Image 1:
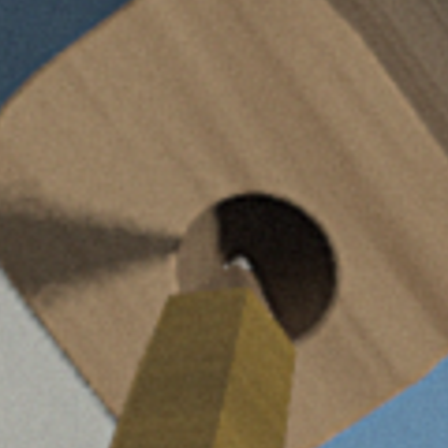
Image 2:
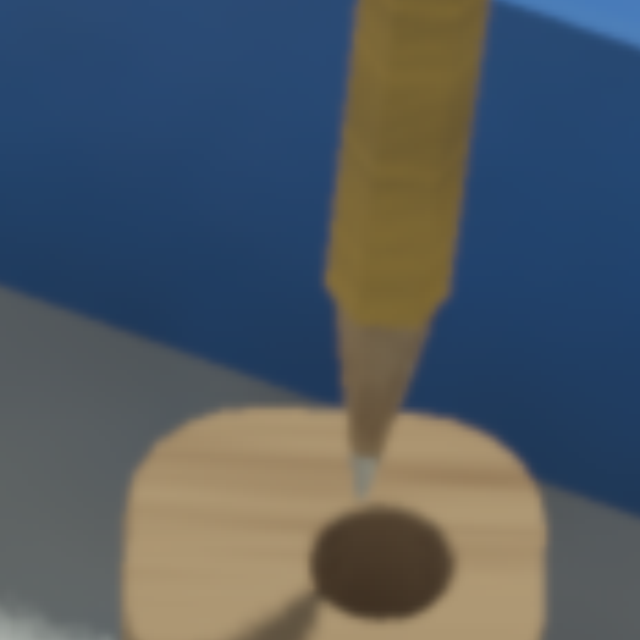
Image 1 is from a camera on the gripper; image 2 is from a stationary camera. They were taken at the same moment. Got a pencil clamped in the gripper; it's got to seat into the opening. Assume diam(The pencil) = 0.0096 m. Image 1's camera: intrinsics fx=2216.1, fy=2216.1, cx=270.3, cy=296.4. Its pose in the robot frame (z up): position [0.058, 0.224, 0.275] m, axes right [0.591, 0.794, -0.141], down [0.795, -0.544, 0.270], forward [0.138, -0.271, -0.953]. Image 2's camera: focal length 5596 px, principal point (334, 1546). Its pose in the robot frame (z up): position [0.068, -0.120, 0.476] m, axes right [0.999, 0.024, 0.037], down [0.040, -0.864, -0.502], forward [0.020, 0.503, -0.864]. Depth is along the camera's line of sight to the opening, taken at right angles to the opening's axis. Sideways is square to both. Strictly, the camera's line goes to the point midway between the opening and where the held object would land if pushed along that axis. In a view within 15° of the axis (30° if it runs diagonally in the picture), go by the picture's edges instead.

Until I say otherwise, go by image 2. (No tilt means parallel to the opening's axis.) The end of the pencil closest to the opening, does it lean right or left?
It leans left.
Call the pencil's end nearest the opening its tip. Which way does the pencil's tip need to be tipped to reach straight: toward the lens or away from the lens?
Away from the lens, by 4.7°.
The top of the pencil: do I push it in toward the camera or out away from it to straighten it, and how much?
In toward the camera, 4.7 degrees
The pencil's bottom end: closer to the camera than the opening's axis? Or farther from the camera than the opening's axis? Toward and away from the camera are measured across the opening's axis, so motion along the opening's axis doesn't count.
Farther
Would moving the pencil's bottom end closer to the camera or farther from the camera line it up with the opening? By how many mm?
1.3 mm closer
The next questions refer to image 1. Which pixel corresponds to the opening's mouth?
(254, 273)
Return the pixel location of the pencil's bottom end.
(239, 265)
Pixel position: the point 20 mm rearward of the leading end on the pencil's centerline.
(219, 347)
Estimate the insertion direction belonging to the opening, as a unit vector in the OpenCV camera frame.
[0.14, -0.27, 0.95]
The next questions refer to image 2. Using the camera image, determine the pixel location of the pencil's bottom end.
(360, 495)
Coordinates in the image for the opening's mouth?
(380, 562)
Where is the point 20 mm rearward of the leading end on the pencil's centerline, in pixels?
(384, 310)
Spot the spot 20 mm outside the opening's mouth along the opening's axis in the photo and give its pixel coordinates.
(391, 396)
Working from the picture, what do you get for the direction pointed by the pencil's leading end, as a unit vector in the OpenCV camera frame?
[-0.09, 0.57, 0.82]
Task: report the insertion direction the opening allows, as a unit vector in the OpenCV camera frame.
[-0.04, 0.50, 0.86]
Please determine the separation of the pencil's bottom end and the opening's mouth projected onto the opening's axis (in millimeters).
6.6
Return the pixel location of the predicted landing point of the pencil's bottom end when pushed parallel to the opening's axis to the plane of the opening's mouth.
(357, 548)
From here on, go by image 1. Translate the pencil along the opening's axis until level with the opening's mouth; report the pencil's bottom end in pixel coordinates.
(253, 241)
